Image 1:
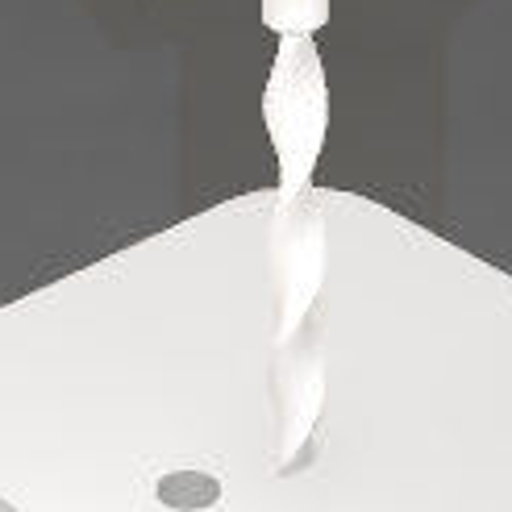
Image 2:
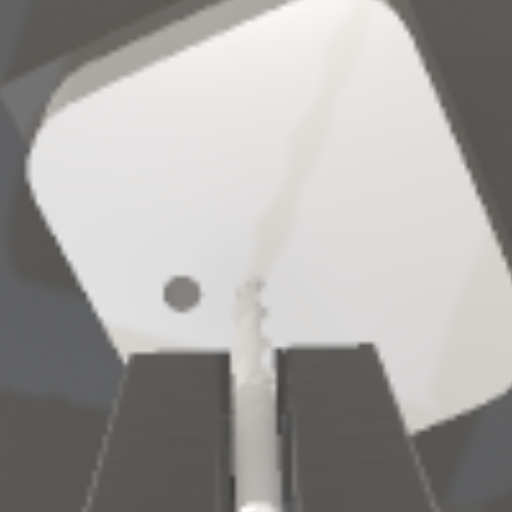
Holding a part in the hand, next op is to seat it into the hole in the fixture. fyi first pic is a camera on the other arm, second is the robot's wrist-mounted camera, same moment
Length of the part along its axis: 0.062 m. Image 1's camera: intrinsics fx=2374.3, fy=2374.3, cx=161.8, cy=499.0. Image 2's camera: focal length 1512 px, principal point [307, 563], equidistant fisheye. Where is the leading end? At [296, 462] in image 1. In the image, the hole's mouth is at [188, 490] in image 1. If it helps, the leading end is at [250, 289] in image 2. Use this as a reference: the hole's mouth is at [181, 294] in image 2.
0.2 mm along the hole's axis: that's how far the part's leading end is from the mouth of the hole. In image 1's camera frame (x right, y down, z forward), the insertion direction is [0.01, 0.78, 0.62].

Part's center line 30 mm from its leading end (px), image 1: [295, 84]
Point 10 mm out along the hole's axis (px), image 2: [180, 325]
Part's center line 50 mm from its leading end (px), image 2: [256, 464]
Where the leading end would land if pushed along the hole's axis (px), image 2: [250, 288]
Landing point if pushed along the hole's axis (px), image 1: [295, 464]
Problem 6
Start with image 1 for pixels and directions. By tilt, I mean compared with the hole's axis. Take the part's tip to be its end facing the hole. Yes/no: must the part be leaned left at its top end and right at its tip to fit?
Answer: no
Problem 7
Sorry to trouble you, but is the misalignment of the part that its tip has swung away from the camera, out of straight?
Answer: No
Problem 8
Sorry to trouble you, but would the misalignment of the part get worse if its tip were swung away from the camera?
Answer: No
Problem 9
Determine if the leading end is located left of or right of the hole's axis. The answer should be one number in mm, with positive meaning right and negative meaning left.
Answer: 7.7
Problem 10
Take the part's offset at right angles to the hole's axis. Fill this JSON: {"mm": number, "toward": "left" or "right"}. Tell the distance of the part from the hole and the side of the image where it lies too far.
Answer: {"mm": 7.7, "toward": "right"}
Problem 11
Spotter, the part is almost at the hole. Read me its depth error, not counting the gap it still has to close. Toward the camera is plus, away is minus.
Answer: -3.2 mm
